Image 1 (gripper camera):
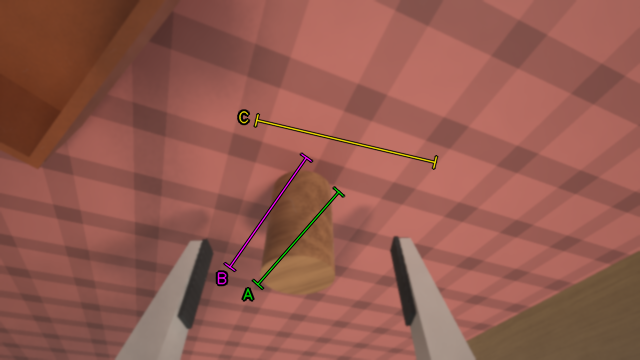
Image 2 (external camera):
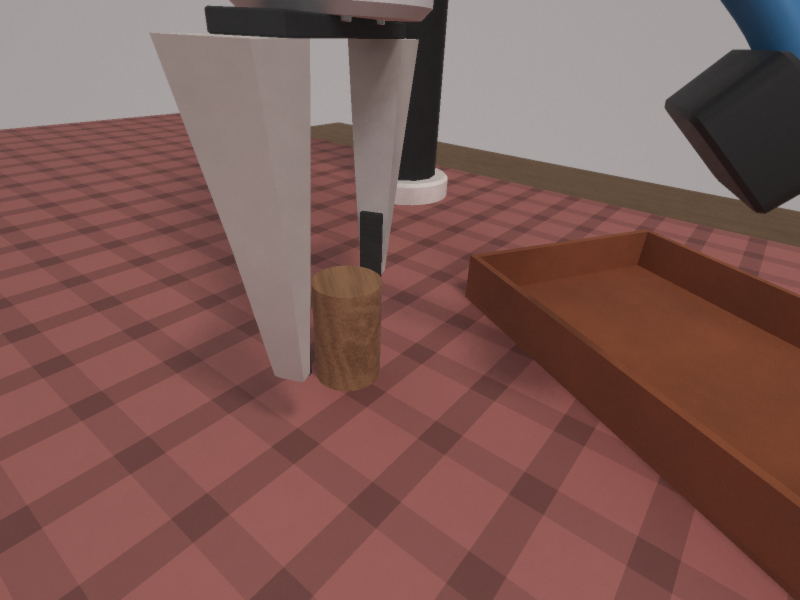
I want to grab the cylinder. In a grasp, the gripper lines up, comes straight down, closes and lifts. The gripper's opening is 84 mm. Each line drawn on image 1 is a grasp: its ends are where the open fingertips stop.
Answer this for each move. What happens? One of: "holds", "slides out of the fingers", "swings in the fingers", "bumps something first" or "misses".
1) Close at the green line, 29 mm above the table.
holds
